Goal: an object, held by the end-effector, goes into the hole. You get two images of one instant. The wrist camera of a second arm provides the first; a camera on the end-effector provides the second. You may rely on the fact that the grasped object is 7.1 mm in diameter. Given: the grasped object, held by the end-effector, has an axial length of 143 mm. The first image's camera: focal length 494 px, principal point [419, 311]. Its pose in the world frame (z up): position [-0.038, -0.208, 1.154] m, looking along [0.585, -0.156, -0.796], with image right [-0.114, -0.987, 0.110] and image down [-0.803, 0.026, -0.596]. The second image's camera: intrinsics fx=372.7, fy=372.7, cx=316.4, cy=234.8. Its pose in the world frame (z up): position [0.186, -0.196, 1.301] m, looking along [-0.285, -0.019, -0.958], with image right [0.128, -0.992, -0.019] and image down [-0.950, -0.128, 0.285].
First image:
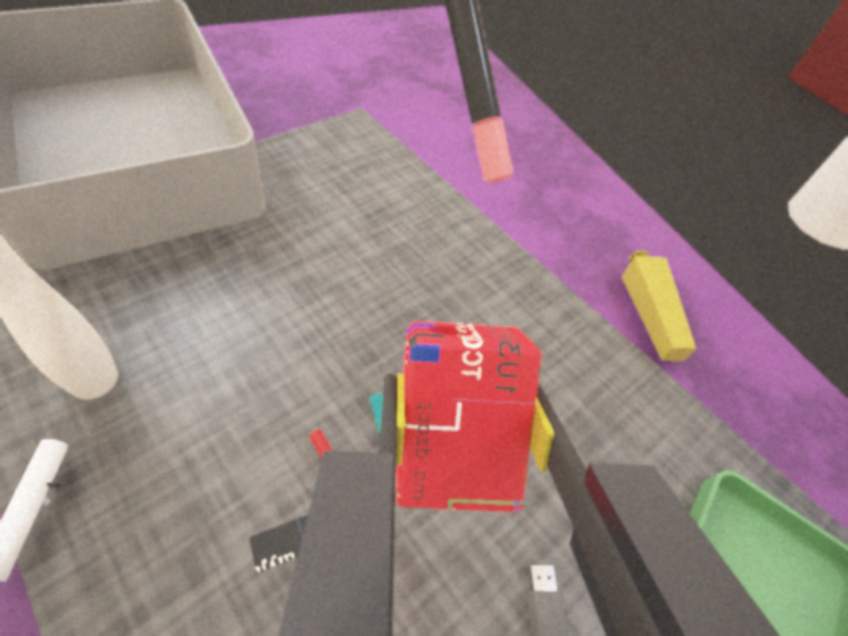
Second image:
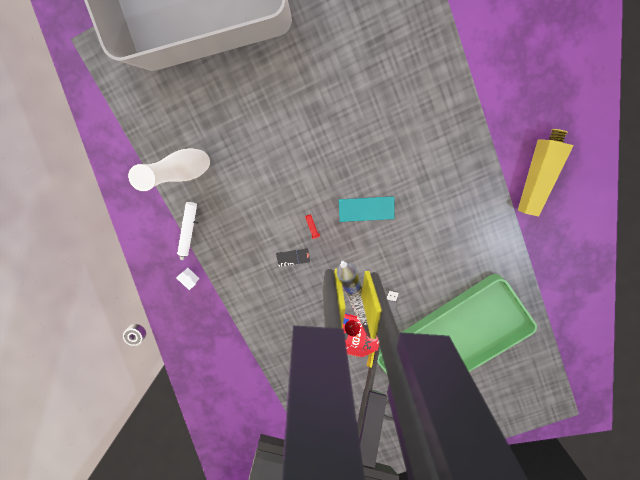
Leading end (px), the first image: [499, 180]
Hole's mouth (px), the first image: [451, 329]
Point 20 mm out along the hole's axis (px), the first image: [457, 258]
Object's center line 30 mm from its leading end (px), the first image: [470, 47]
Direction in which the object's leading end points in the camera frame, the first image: [0.26, 0.93, 0.27]
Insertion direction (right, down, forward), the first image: [-0.07, 0.98, 0.19]
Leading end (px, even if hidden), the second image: [372, 336]
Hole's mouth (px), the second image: [352, 328]
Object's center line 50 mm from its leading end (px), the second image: [366, 321]
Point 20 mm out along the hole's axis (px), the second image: [358, 322]
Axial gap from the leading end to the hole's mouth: 40.4 mm
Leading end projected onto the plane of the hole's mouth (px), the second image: [358, 345]
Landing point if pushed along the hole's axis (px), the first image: [483, 342]
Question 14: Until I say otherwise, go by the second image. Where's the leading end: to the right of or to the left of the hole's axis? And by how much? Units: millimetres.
Right, 4.2 mm
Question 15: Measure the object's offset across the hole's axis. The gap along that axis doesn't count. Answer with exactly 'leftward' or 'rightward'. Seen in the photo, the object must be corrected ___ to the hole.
leftward
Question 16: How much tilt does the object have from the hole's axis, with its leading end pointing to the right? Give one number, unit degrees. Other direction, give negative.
20
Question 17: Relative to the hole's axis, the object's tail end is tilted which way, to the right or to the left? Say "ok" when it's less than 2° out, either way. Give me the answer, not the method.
Left
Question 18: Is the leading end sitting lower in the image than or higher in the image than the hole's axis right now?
Lower
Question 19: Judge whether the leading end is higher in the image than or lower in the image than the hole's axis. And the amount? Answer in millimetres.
Lower, 12.9 mm
